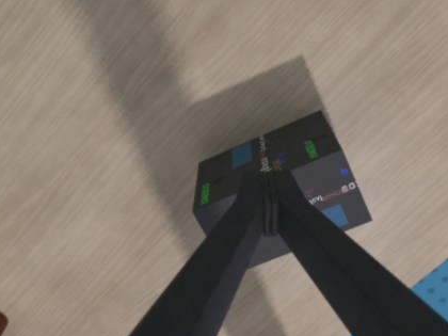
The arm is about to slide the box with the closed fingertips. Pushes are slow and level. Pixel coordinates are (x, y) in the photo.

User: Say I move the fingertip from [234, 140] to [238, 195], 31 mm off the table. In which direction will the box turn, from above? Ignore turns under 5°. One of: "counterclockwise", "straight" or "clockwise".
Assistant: counterclockwise
